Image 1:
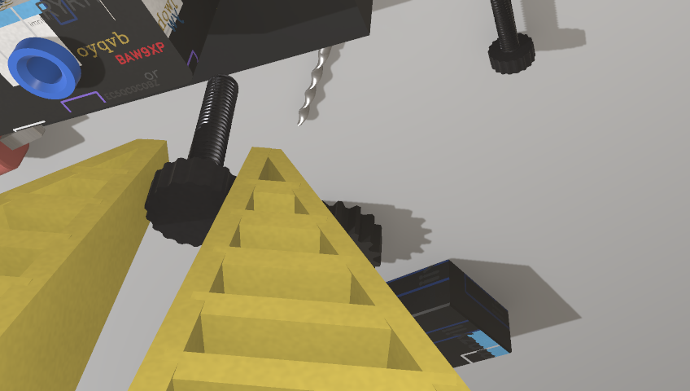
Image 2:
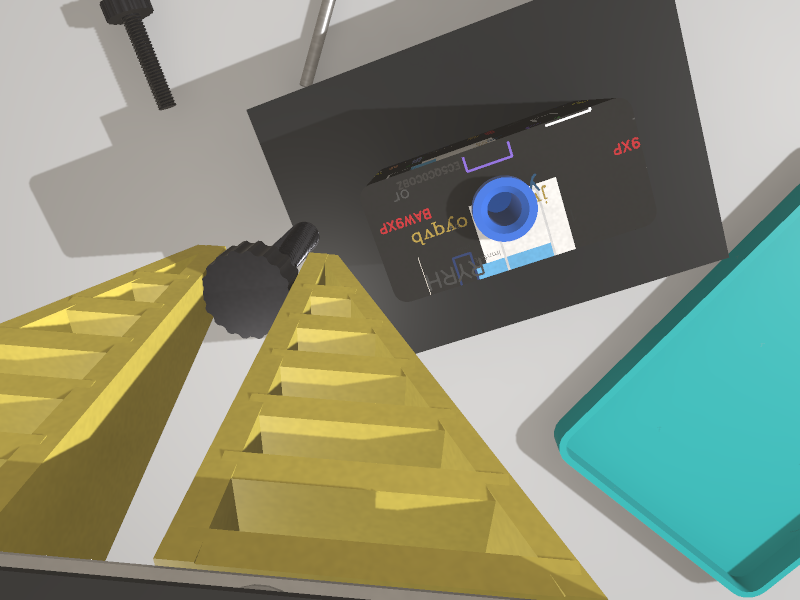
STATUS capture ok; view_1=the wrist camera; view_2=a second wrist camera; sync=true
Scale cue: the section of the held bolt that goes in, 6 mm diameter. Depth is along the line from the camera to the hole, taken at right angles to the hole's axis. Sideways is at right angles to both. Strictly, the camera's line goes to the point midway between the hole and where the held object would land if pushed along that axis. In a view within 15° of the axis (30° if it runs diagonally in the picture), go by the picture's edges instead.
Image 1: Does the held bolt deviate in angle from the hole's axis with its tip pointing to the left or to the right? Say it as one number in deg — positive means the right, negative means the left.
-1
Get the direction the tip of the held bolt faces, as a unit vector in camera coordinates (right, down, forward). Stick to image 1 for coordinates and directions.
[0.00, -0.71, 0.71]
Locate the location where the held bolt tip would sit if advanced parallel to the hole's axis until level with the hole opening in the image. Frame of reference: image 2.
[312, 228]
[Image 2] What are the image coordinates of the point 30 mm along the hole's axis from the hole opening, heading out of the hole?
[525, 238]
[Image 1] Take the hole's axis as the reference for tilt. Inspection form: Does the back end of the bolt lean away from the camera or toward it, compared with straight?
The back end leans 7° toward the camera.
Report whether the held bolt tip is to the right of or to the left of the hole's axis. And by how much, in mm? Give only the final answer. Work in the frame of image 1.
Right, 31.2 mm
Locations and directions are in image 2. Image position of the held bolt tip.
[305, 235]
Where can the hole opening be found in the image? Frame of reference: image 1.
[41, 74]
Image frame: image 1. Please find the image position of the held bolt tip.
[223, 86]
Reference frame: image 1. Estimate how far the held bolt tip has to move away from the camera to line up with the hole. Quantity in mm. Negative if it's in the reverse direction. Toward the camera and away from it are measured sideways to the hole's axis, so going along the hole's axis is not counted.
25.8
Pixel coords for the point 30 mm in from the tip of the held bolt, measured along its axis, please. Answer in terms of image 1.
[196, 199]
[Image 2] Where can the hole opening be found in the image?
[505, 210]
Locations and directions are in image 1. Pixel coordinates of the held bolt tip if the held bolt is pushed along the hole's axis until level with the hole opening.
[230, 61]
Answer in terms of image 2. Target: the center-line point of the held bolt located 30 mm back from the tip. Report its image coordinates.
[254, 288]
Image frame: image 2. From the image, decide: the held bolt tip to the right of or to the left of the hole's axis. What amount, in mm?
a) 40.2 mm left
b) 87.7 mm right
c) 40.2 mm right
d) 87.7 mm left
a
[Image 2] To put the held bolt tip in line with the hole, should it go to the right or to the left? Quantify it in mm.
Right, 40.2 mm
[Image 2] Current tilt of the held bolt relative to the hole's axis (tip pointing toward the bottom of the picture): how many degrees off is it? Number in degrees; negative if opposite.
-5
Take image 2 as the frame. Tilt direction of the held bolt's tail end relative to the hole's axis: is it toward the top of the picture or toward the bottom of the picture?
Down
